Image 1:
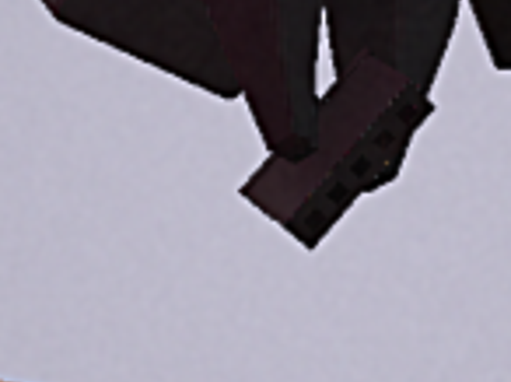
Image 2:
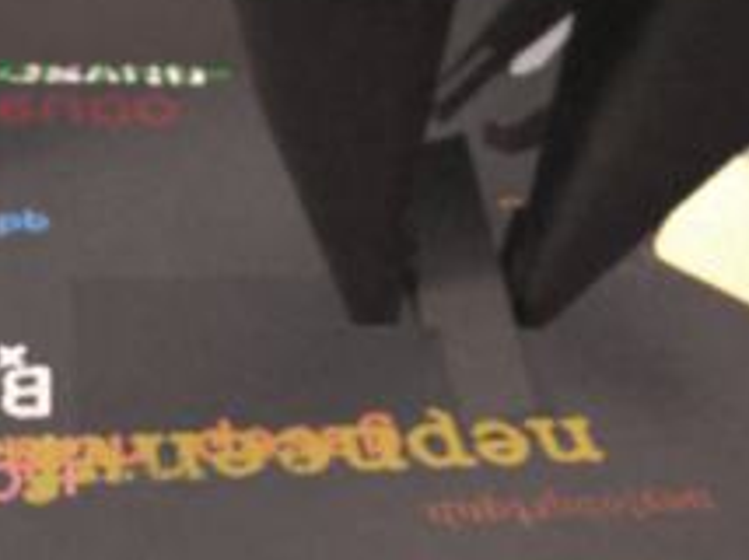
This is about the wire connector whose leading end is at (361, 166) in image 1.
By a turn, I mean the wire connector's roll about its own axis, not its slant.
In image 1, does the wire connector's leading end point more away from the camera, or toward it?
toward

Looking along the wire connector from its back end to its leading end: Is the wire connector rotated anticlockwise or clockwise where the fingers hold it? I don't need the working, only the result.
anticlockwise

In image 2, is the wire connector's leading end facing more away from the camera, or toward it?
away

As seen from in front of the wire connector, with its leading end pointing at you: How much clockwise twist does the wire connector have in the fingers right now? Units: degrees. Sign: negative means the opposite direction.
16

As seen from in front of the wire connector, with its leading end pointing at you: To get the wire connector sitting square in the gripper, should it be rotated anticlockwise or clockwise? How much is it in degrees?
anticlockwise, 16°
